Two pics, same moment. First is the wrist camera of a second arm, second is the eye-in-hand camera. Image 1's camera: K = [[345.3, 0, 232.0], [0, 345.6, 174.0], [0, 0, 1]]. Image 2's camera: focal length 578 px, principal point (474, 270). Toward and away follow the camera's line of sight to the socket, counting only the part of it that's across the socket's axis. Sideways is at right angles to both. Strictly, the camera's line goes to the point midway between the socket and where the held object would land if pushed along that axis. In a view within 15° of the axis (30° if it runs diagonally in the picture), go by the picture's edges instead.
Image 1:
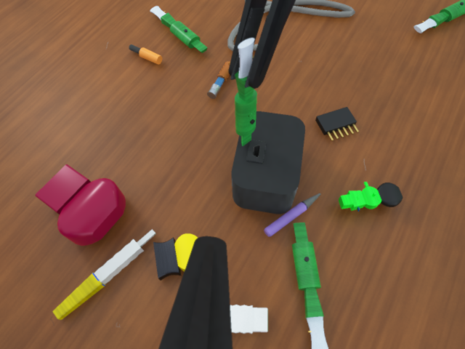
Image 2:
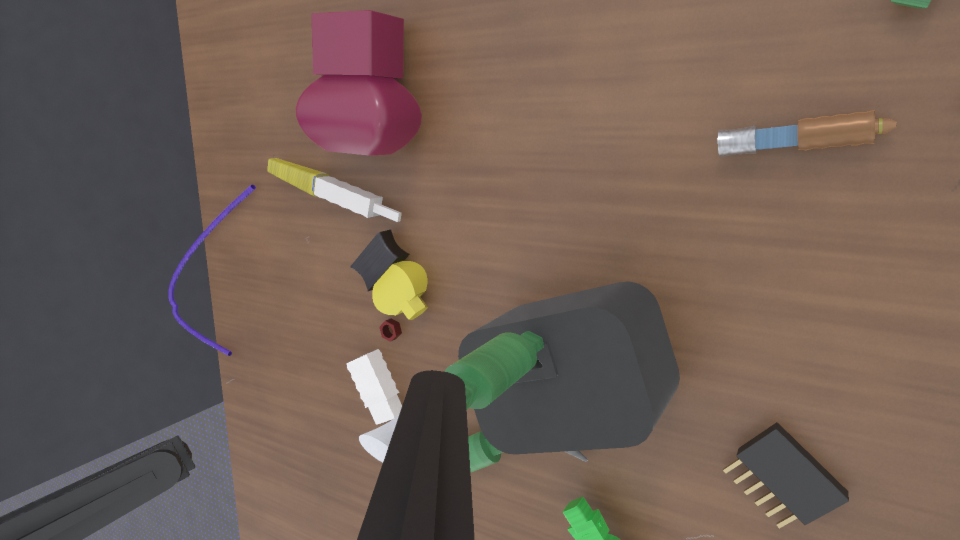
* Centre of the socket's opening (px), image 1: (256, 150)
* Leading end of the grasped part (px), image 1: (245, 142)
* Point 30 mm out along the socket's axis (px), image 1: (258, 127)
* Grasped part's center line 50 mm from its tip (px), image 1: (245, 95)
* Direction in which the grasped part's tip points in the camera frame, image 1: [0.03, 0.52, 0.85]
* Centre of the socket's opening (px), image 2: (528, 364)
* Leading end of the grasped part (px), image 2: (533, 337)
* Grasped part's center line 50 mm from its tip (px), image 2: (465, 387)
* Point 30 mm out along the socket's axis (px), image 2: (487, 396)
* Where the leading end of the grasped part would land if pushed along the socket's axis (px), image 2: (534, 337)
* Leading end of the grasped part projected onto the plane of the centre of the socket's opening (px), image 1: (245, 142)
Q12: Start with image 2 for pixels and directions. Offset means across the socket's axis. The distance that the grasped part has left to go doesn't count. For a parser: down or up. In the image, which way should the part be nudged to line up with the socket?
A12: down
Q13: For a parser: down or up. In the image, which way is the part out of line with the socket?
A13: up
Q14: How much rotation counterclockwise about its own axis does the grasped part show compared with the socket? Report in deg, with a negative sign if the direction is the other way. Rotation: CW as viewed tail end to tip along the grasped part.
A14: -38
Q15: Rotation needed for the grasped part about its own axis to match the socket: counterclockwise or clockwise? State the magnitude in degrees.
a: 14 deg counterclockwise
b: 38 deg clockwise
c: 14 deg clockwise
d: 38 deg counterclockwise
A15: d
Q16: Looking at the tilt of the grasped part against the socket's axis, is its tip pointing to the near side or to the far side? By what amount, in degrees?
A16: Far side, 4 deg
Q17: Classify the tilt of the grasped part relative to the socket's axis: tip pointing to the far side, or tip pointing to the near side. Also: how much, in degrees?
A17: Far side, 4 deg
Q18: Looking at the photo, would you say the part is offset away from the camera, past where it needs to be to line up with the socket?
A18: No
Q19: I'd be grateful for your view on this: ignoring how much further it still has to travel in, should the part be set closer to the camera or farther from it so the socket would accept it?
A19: farther
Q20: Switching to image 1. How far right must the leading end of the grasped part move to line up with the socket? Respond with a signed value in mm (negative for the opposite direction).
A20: 8.5
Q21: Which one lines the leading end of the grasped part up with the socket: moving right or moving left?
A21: Right
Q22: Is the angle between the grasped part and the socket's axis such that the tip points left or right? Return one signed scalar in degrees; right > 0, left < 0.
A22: 0
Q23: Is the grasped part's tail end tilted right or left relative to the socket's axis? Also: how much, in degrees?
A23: 0 deg
